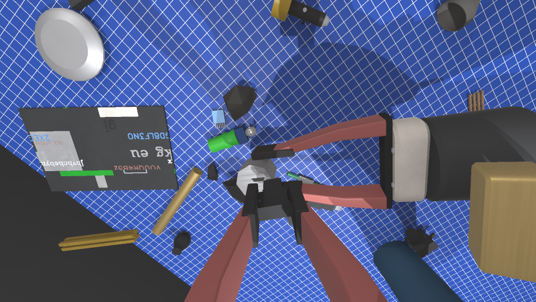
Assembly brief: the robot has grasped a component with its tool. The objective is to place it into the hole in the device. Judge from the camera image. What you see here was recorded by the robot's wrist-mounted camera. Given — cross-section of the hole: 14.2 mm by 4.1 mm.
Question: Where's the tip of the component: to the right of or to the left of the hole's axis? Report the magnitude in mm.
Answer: Right, 13 mm
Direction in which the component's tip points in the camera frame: [-0.01, -0.28, 0.96]
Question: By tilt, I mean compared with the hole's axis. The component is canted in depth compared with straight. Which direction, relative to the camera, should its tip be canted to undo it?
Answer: Toward the camera
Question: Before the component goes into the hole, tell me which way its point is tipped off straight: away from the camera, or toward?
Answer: Away
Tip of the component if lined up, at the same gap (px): (257, 181)
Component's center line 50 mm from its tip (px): (274, 206)
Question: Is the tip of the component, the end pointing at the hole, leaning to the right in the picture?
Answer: No
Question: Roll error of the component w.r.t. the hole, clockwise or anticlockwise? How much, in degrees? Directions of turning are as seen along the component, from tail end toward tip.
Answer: Clockwise, 1°
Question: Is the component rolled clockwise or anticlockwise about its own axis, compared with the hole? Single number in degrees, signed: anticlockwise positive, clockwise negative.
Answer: -1
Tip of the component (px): (272, 179)
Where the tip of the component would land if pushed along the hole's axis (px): (273, 177)
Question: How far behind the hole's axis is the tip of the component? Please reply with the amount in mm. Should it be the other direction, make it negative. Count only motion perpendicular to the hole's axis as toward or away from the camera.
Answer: -9
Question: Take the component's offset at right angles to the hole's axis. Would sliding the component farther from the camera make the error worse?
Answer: No
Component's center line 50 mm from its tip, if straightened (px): (262, 210)
